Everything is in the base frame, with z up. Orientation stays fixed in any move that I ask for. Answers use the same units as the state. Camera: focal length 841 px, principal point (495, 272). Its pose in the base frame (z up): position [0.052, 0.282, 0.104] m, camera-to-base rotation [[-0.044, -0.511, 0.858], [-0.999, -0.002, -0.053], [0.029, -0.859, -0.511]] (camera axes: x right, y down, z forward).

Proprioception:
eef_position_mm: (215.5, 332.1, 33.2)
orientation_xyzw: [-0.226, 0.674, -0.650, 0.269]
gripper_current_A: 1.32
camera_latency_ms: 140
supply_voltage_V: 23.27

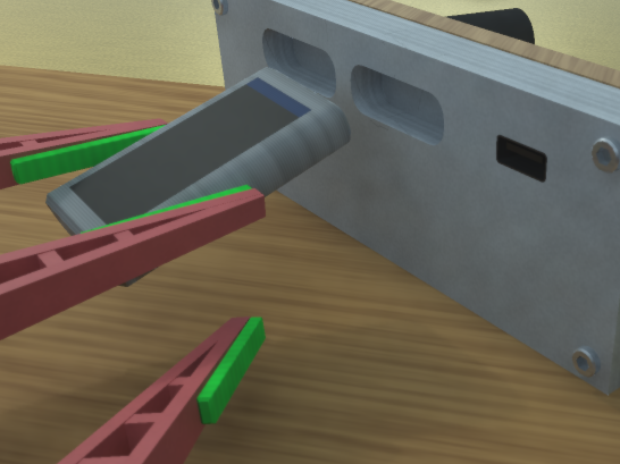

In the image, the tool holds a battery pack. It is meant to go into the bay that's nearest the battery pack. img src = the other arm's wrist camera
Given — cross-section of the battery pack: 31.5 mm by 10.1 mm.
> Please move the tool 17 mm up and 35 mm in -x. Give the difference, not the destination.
(-35.0, 0.0, 17.0)
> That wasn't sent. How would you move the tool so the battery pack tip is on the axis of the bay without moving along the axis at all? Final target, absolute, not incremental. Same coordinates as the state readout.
(205.5, 323.4, 33.3)
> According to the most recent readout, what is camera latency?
140 ms
